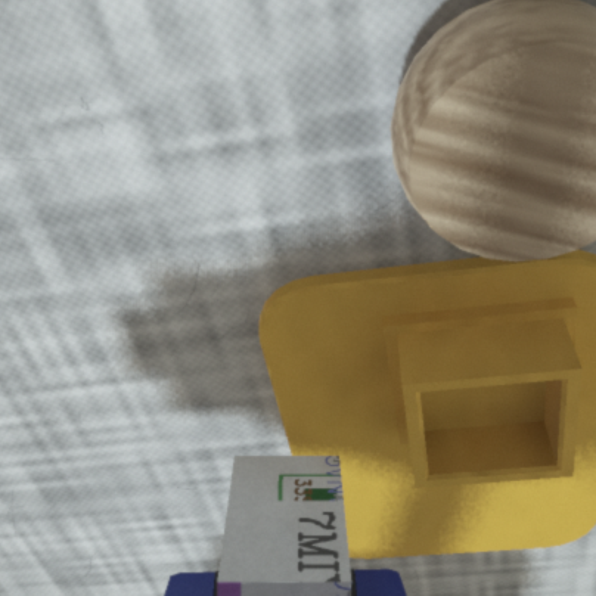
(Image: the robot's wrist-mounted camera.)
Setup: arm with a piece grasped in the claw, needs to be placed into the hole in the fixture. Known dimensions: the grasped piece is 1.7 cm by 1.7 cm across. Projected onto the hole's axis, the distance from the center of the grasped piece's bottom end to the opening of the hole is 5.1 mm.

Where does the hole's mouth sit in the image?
(492, 433)
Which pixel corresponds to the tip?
(286, 499)
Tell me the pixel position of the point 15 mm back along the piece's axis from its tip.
(285, 564)
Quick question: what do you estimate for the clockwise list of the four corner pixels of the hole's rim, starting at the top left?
(420, 395), (563, 382), (557, 468), (429, 478)
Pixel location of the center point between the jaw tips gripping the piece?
(285, 576)
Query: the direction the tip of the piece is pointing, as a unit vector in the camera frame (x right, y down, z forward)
[-0.01, -0.30, 0.95]
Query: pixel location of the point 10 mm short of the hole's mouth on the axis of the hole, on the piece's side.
(503, 487)
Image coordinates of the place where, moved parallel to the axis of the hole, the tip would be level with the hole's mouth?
(288, 473)
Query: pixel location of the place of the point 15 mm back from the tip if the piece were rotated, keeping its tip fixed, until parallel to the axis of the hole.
(282, 588)
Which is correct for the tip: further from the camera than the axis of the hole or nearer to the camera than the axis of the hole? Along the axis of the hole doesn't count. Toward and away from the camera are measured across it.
further
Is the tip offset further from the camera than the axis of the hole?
yes
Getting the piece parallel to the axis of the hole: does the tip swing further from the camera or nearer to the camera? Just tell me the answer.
nearer
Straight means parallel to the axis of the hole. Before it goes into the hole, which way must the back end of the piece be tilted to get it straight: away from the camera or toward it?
The back end must be tilted 19.4° away from the camera.
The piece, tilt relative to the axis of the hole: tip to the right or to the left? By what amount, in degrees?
4.2° left
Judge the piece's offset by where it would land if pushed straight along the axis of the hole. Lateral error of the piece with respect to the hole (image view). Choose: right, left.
Left
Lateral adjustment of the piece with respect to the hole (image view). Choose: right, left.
Right
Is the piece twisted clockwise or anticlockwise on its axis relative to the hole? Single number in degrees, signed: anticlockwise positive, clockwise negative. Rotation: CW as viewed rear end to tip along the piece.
-9.7
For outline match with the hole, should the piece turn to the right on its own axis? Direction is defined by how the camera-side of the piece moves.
no
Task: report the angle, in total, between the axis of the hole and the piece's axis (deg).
19.9
